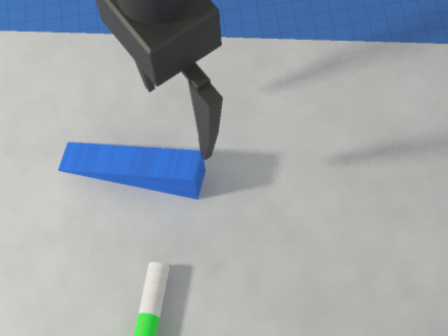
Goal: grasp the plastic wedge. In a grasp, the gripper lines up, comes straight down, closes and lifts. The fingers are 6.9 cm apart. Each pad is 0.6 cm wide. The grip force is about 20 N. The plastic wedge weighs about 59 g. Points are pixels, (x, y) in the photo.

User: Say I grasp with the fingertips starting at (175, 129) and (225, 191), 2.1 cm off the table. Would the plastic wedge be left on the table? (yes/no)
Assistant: yes
